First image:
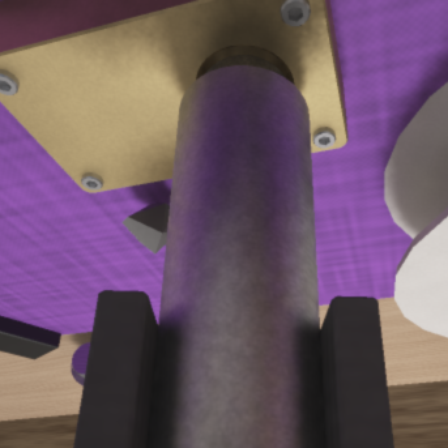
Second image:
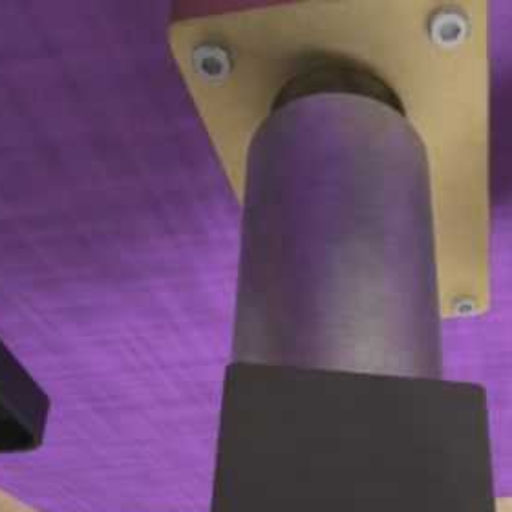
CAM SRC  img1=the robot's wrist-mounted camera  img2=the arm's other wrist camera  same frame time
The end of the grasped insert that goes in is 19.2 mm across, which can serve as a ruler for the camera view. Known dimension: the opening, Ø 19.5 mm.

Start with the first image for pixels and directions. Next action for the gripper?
It's lined up and straight, so push it straight in.
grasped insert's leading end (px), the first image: (245, 92)
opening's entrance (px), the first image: (245, 89)
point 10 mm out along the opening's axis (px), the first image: (244, 124)
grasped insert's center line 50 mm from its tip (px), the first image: (240, 303)
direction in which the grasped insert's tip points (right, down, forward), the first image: [-0.01, -0.91, 0.42]
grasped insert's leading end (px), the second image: (338, 131)
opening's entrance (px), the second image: (338, 127)
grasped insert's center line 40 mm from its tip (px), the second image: (338, 353)
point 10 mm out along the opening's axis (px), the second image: (338, 175)
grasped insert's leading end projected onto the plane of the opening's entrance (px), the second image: (338, 127)
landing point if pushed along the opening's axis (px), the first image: (245, 89)
